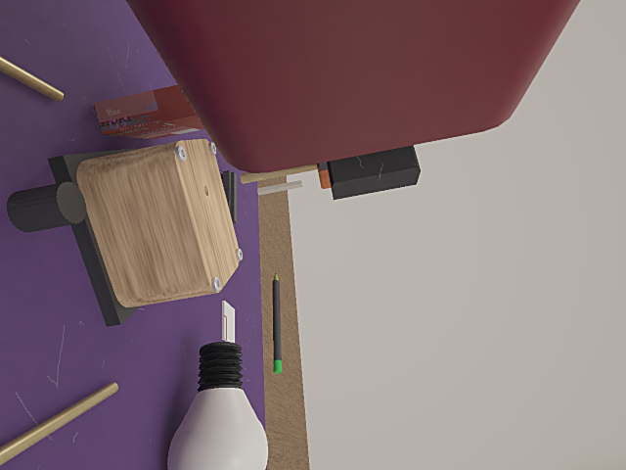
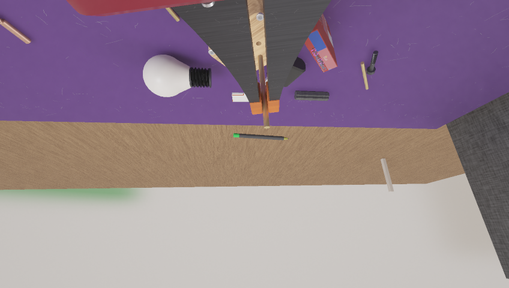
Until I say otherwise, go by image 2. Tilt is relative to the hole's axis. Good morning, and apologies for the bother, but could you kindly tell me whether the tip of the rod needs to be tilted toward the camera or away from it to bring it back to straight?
Away
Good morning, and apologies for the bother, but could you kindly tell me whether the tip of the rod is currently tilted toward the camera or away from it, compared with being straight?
Toward
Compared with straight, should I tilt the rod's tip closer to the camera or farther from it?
Farther from the camera.
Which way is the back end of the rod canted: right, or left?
It's canted right.
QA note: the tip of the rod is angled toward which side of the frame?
Left
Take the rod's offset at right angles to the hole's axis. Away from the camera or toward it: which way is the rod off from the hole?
toward
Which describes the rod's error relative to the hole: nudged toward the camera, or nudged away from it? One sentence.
It's nudged toward the camera.
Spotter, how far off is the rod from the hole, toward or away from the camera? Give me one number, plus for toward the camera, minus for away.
+3 mm
